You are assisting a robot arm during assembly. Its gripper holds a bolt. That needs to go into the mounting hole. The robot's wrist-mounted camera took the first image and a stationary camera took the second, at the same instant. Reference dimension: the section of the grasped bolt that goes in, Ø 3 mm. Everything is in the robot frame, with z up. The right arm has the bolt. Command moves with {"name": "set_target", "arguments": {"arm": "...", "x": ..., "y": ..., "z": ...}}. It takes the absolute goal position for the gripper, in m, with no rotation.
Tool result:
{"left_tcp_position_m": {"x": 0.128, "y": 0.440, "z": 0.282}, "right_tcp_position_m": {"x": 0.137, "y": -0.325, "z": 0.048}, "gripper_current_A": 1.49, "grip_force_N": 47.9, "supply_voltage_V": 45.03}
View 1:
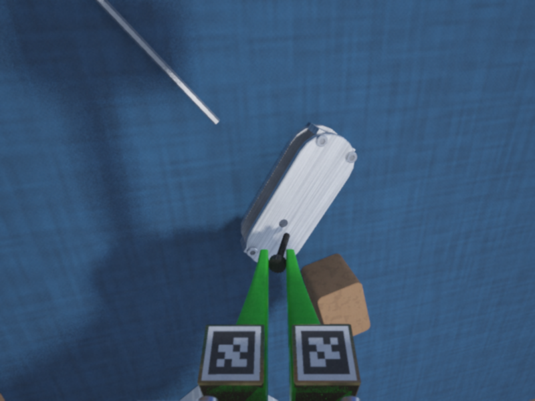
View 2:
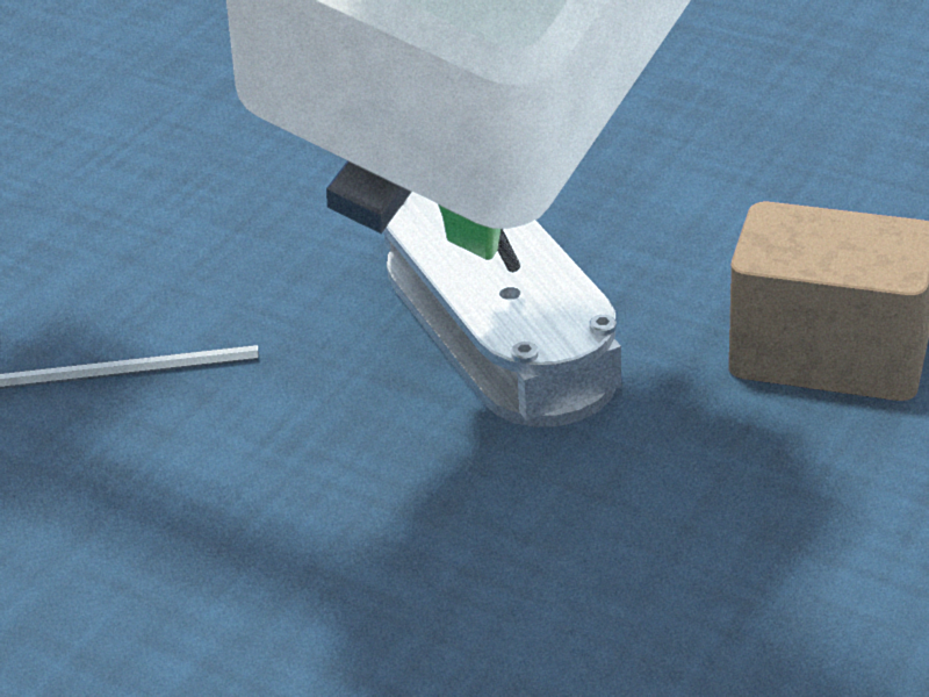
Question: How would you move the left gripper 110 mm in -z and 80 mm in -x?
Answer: {"name": "set_target", "arguments": {"arm": "left", "x": 0.048, "y": 0.440, "z": 0.172}}
